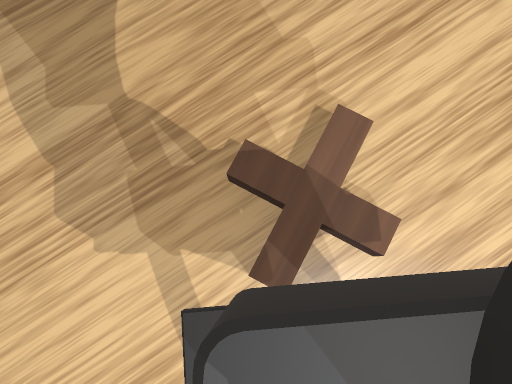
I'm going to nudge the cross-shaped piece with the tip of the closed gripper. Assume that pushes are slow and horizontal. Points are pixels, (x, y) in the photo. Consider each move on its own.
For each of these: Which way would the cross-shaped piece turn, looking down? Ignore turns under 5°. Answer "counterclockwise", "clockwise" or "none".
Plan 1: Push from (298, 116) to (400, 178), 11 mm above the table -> clockwise
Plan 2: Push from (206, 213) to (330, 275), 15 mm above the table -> counterclockwise
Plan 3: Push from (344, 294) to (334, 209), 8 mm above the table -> counterclockwise
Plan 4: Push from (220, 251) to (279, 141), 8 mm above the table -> clockwise
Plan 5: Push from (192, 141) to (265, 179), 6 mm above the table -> none
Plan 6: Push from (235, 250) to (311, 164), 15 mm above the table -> clockwise
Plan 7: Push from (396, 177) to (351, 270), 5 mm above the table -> clockwise
